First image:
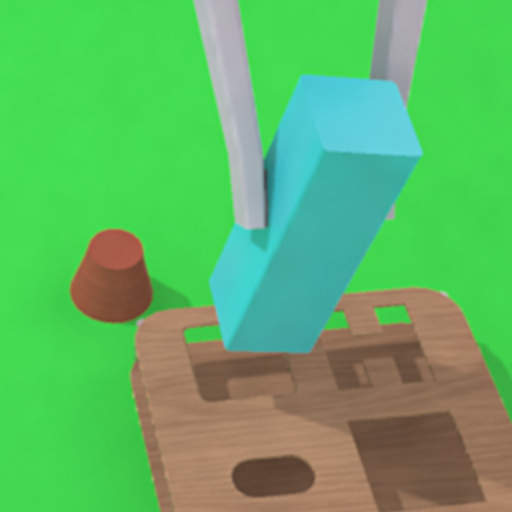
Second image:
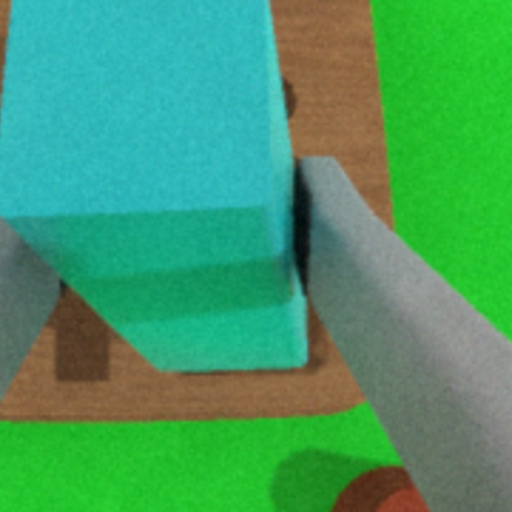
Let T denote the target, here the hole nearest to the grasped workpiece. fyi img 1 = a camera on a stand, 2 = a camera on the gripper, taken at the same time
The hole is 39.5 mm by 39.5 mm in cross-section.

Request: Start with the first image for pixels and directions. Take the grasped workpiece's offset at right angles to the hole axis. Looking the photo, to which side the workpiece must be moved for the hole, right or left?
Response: Left
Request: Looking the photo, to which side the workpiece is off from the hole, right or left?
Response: Right
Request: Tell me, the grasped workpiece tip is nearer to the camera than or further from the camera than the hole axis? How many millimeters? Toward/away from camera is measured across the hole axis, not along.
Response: Further, 5.4 mm
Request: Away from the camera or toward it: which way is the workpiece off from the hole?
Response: away
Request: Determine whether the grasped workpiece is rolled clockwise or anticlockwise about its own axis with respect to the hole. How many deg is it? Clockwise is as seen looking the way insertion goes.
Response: Clockwise, 1°
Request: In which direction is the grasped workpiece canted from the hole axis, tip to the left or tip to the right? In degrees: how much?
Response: Left, 9°
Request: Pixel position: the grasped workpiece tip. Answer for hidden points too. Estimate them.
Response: x=259, y=315
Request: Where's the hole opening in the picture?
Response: x=238, y=358
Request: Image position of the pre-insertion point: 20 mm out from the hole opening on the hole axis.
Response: x=245, y=328
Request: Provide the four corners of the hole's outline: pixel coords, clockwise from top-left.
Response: x=182, y=326, x=273, y=318, x=297, y=392, x=202, y=401
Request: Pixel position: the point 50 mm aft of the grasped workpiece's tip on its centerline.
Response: x=299, y=235
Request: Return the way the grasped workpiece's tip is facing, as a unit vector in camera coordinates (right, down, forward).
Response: [-0.21, 0.63, 0.74]
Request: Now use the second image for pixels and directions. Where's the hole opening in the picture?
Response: x=248, y=300
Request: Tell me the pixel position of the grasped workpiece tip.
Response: x=228, y=295
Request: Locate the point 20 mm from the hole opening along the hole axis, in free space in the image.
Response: x=253, y=285
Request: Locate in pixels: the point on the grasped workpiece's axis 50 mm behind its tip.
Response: x=199, y=232
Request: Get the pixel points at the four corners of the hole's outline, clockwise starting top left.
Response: x=172, y=231, x=316, y=227, x=325, y=370, x=175, y=375
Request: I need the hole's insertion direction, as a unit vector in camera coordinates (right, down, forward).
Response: [-0.01, 0.40, 0.91]
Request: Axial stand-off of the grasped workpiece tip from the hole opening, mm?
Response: 23.7 mm
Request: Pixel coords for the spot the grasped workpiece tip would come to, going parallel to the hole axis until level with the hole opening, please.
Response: x=224, y=313
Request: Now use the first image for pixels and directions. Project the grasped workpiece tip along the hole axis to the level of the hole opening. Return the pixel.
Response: x=251, y=351
